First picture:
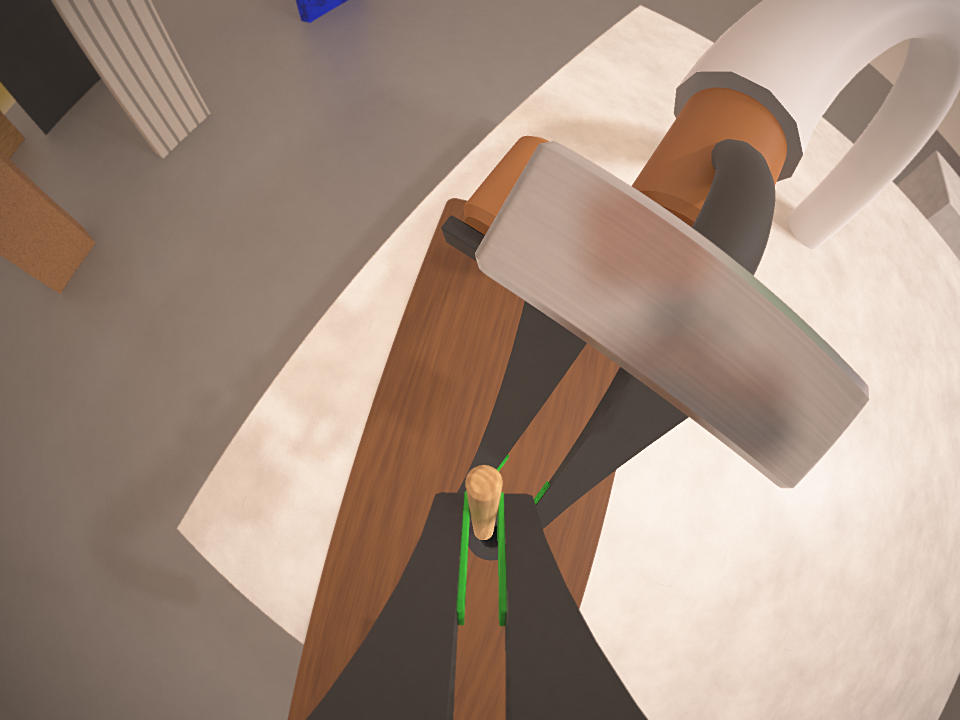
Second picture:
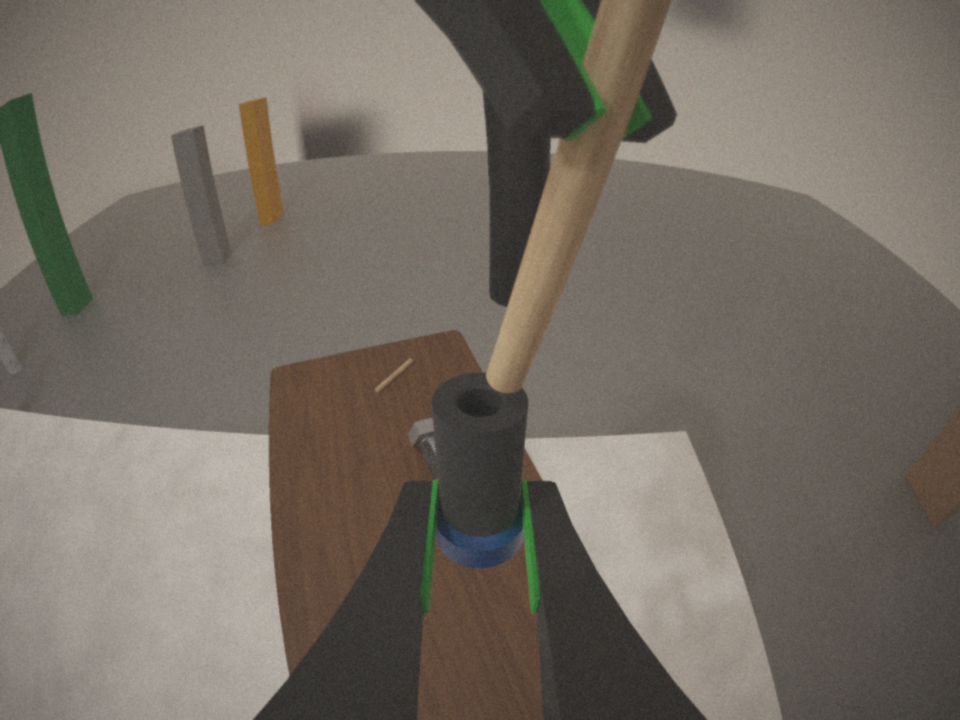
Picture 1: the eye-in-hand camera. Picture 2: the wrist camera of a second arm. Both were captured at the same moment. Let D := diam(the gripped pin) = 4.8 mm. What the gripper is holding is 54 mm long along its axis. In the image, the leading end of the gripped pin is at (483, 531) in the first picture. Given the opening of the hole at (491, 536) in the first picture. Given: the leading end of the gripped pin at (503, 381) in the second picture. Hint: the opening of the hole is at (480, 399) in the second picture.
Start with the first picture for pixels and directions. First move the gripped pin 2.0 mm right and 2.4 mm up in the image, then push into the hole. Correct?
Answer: No. That move goes the wrong way. Swing the gripped pin's back end 19 degrees down in the image, pivoting on its tip. Move the gripped pin 2.0 mm right and 2.4 mm down in the image. Then guide it straight in.
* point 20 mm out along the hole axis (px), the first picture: (492, 557)
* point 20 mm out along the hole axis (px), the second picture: (480, 255)
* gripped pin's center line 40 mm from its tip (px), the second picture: (620, 48)
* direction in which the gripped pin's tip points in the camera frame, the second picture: [-0.19, 0.65, 0.74]
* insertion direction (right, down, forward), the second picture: [0.00, 0.84, 0.54]
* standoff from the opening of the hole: 3.6 mm
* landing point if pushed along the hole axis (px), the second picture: (503, 403)
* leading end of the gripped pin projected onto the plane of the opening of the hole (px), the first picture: (483, 528)
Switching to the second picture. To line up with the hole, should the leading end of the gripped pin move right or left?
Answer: left
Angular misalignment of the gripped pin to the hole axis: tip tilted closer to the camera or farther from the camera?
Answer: farther
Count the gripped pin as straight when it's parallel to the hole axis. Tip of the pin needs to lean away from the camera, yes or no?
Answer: No
